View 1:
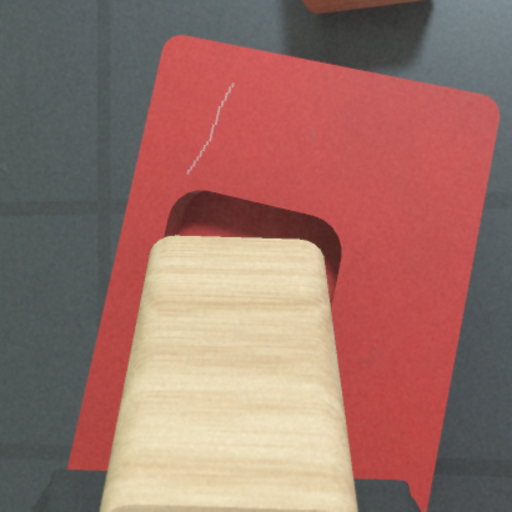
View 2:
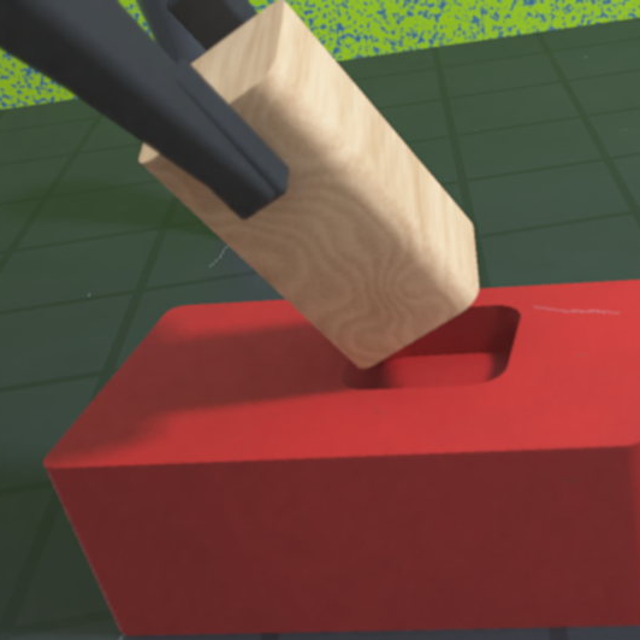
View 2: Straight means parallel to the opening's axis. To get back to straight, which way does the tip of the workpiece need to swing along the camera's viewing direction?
Toward the camera

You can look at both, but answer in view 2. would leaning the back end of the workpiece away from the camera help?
yes

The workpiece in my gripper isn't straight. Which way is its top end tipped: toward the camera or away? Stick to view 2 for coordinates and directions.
Toward the camera.

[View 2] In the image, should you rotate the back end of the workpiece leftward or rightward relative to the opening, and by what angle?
Rightward, 28°

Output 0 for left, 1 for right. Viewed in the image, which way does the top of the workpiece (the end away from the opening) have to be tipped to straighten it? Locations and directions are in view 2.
1

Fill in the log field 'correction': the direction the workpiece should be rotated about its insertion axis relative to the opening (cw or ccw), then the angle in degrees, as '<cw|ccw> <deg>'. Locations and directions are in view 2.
cw 8

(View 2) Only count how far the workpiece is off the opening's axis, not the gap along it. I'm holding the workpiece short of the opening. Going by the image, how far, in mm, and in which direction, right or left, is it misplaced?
1.5 mm, left

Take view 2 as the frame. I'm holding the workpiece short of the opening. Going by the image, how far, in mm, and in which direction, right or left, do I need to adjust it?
1.5 mm, right

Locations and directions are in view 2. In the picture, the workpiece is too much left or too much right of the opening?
Too much left

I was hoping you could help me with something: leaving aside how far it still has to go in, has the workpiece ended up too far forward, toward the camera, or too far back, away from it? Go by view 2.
forward
